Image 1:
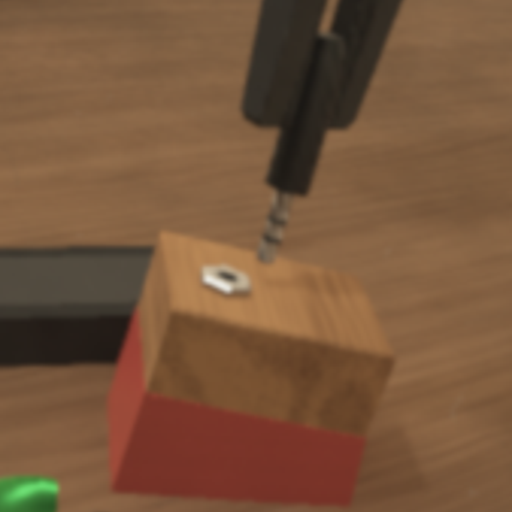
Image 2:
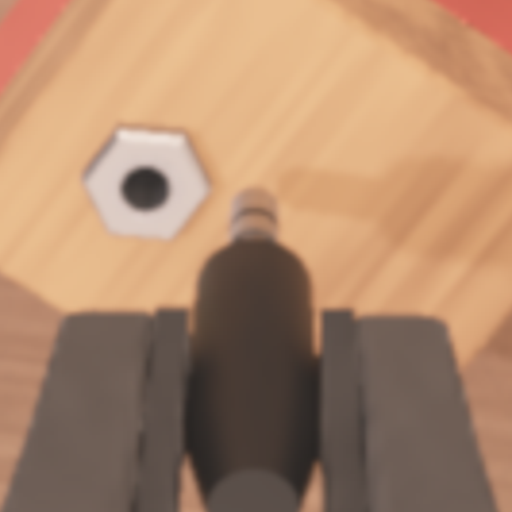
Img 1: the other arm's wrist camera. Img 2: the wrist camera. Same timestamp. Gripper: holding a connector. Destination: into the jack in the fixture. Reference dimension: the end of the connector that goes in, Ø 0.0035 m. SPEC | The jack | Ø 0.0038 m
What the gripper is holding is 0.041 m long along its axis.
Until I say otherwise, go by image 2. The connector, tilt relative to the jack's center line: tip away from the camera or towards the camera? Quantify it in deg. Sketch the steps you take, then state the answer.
Tip at (254,205)
30 mm back along its center line: (253,412)
If it were straight, that would be at (248,432)
The difference has a component of 20.3 px towards the camera
At about 14.7 px/mm, that's 20.3 / 14.7 = 1.4 mm
Its tail end leans asin(1.4 / 30) = 3° that way, so its tip points away from the camera
Answer: Away, 3°
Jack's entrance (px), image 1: (227,276)
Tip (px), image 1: (264,261)
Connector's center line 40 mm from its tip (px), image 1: (327,41)
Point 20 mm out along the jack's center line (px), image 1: (261,169)
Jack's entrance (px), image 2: (145,188)
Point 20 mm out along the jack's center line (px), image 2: (128,326)
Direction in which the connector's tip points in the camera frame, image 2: [-0.03, -0.23, 0.97]
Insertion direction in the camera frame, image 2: [-0.02, -0.28, 0.96]
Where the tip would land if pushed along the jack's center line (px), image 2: (254,191)
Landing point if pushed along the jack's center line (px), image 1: (260,273)

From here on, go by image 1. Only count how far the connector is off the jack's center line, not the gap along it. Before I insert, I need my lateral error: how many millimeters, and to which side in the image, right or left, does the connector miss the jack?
5.3 mm, right

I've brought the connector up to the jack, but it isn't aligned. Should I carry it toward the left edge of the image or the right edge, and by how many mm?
The left edge, 5.3 mm
